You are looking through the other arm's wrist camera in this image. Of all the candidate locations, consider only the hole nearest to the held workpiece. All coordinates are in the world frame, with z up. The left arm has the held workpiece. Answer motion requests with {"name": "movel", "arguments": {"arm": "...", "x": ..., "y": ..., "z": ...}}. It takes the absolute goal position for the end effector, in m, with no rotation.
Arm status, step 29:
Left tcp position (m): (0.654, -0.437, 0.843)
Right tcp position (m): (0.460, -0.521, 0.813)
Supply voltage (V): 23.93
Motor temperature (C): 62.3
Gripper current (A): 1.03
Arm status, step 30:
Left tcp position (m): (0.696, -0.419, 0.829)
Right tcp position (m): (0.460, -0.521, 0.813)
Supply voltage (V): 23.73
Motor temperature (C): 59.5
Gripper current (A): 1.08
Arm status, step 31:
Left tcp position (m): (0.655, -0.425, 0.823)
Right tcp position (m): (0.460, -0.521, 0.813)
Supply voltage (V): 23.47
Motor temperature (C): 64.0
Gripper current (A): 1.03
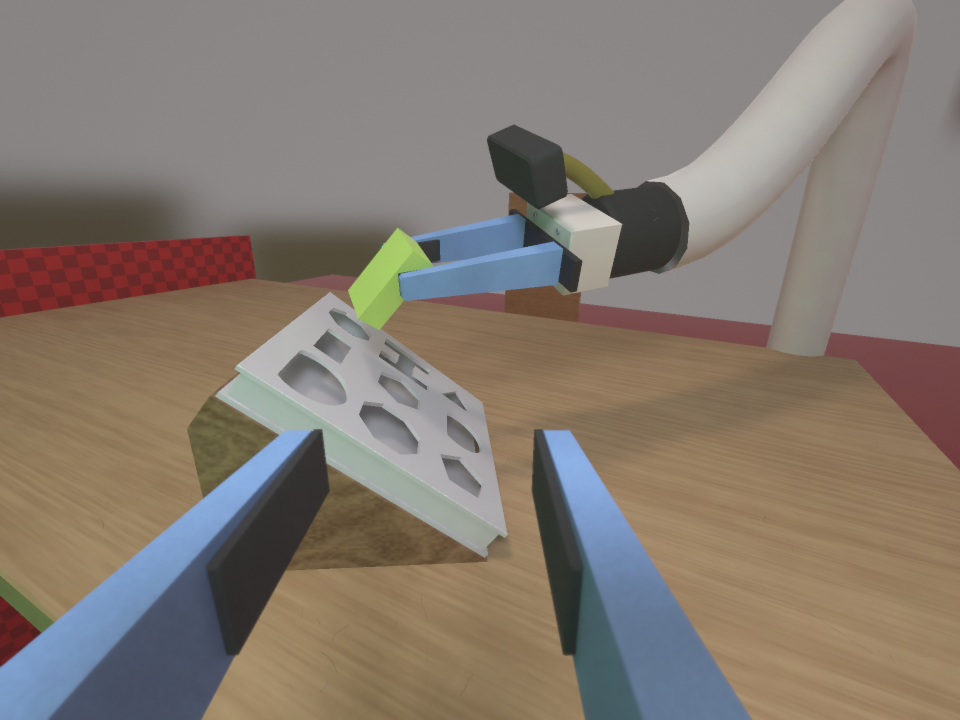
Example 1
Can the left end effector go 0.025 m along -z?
{"name": "movel", "arguments": {"arm": "left", "x": 0.655, "y": -0.425, "z": 0.798}}

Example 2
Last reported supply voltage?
23.47 V
